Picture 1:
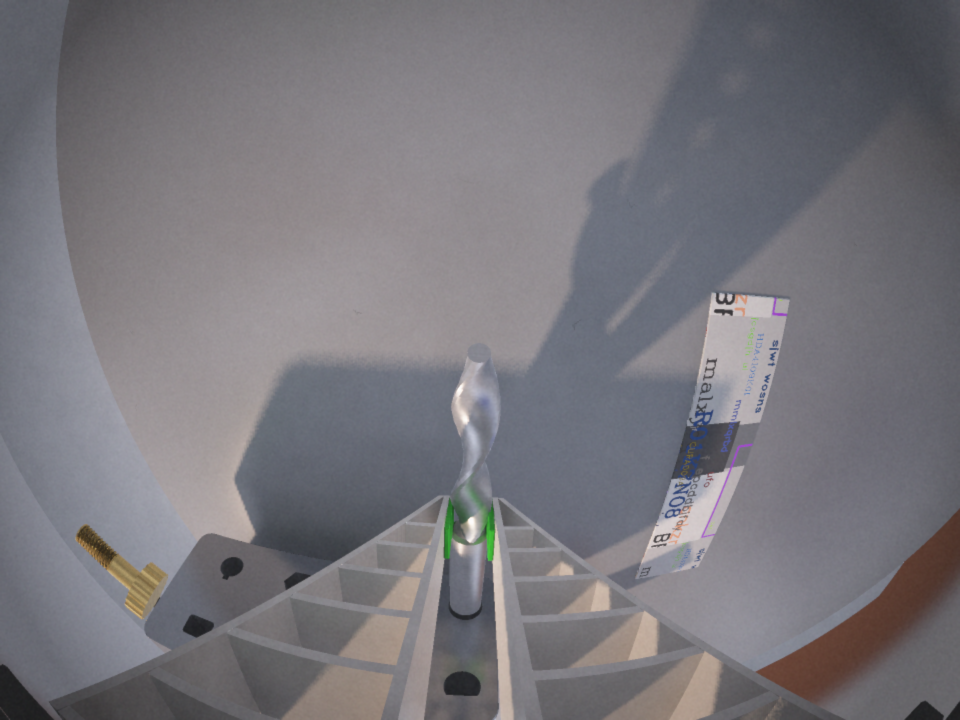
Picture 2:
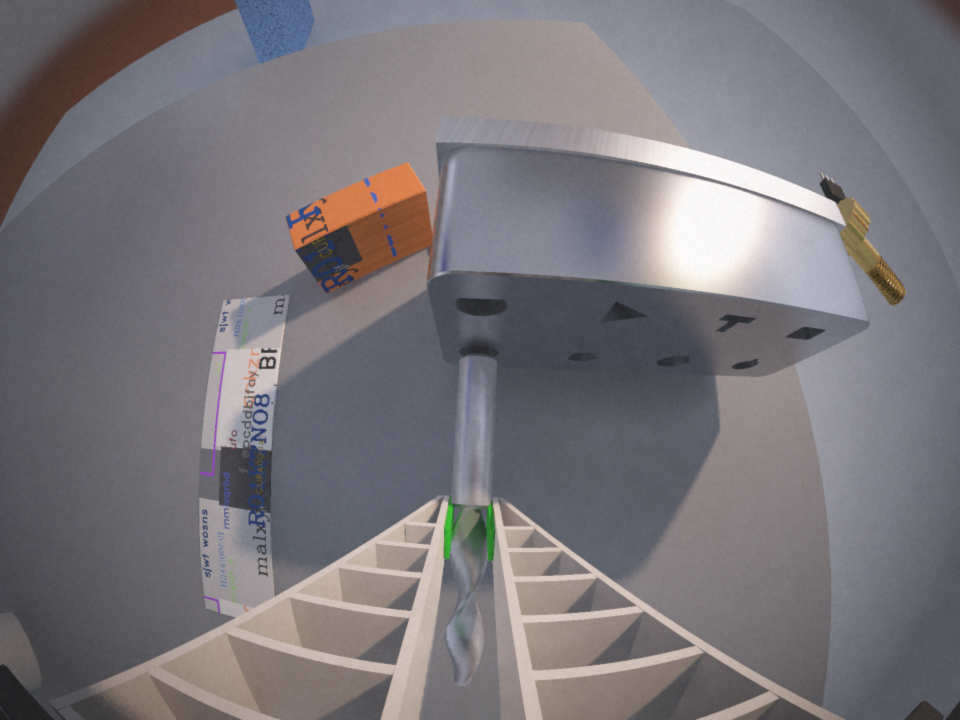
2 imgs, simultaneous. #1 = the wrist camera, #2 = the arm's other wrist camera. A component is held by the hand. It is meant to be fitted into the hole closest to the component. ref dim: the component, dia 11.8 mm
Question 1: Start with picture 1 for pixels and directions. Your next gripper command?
It's lined up and straight, so guide it straight in.

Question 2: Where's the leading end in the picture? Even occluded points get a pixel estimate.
[465, 603]

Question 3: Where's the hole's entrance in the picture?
[465, 606]

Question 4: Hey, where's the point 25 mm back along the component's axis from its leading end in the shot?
[467, 568]

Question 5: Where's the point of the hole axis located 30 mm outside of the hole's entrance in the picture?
[466, 561]

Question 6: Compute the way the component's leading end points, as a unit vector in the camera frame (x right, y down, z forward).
[-0.05, 0.92, 0.39]

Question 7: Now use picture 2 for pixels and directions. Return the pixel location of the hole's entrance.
[478, 352]

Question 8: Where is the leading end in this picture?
[478, 358]

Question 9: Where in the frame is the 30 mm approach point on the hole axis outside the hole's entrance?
[474, 446]

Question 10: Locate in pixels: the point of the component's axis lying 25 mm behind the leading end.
[474, 436]

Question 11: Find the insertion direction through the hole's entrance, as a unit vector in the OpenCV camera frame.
[0.04, -0.95, 0.30]

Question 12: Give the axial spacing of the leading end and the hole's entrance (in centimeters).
0.2 cm

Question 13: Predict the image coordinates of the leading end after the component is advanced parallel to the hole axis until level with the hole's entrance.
[478, 352]

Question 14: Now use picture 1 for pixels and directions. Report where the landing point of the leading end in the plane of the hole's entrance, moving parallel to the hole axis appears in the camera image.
[465, 606]
